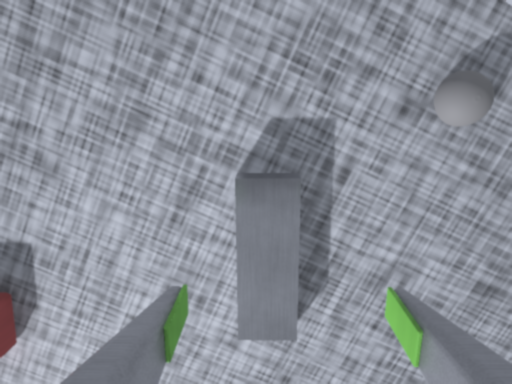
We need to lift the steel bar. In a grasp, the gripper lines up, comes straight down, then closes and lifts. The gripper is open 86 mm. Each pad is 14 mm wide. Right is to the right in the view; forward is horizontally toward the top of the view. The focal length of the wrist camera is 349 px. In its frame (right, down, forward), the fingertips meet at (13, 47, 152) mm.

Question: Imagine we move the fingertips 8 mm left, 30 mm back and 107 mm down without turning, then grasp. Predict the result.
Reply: It's held firmly, and lifts cleanly.

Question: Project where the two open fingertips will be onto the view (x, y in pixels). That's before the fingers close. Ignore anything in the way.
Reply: (210, 258) and (324, 260)
